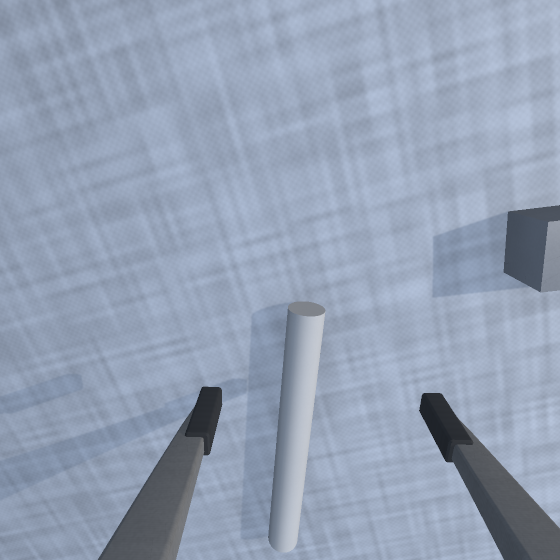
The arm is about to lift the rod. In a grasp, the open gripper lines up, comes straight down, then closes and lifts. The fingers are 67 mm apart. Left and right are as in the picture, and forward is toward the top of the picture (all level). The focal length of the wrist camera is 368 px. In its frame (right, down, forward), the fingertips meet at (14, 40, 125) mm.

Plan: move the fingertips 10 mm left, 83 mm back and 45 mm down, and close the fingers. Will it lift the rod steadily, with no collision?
Yes.

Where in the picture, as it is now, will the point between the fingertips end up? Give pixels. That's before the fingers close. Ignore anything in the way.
(289, 478)

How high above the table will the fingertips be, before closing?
8 mm

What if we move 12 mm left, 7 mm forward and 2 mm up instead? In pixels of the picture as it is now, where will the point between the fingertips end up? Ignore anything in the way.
(284, 383)

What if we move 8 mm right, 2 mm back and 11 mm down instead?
(340, 385)

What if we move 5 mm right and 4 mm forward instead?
(336, 389)

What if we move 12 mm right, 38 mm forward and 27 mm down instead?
(349, 269)
